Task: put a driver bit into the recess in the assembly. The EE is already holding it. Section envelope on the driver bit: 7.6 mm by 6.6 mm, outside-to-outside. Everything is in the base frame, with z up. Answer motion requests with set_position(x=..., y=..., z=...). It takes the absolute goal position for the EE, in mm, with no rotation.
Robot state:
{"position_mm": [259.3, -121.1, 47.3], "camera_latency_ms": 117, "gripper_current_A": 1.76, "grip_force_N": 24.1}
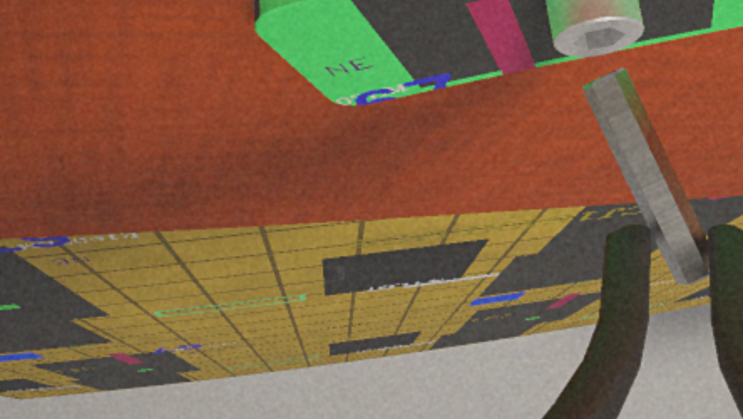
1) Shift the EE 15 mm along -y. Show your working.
Now at [259.3, -121.1, 47.3]
Move by [0.0, -15.0, 0.0]
x: 259.3 + 0.0 = 259.3
y: -121.1 - 15.0 = -136.1
z: 47.3 + 0.0 = 47.3
So: set_position(x=259.3, y=-136.1, z=47.3)
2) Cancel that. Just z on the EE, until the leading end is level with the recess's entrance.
set_position(x=259.3, y=-121.1, z=41.5)
